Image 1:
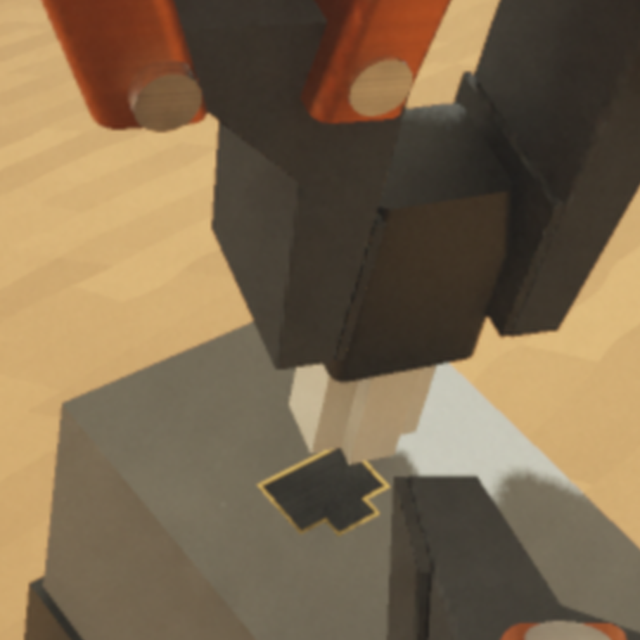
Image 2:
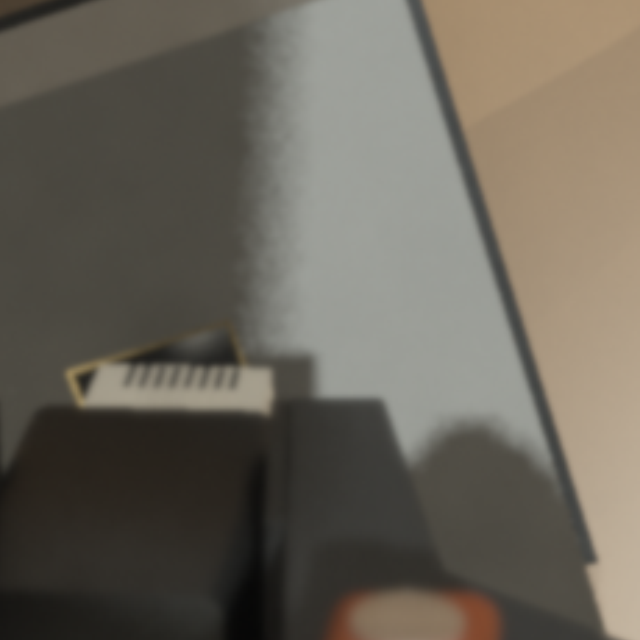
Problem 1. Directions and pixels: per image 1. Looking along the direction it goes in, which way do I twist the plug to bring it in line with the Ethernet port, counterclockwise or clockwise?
Twist it 18.6° counterclockwise.
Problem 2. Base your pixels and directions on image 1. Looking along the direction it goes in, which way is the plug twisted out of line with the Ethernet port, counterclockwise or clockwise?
It's twisted 18.6° clockwise out of line.
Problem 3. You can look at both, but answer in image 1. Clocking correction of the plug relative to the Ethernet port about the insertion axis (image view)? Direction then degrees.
CCW 18.6 deg
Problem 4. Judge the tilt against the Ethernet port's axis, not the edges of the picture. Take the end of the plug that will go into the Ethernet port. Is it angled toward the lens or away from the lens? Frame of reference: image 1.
Away from the lens
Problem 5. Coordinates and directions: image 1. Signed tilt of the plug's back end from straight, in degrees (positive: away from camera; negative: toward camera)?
-3.2°
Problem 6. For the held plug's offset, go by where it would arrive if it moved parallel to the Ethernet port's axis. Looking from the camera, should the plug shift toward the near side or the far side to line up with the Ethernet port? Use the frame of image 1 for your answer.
Near side
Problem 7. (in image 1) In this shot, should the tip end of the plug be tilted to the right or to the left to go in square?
It should be tilted to the left.
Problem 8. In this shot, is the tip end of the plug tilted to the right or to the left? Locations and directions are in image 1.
It's tilted to the right.
